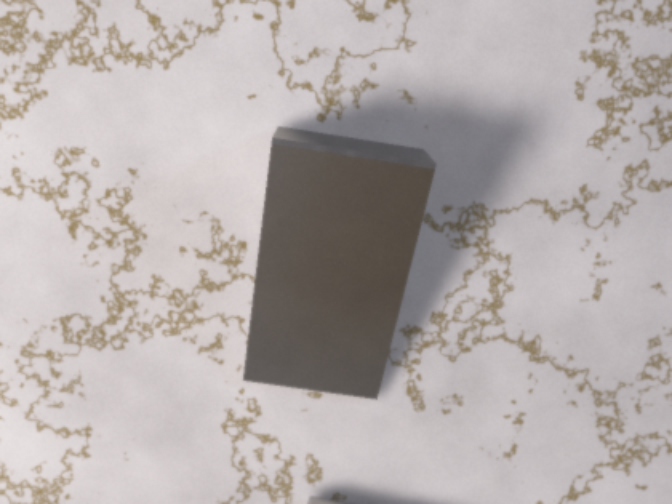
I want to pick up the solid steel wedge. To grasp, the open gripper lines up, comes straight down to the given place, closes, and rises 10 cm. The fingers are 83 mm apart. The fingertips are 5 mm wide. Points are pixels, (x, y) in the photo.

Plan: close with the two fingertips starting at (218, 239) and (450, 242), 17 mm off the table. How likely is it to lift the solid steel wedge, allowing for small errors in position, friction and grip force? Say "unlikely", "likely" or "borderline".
likely
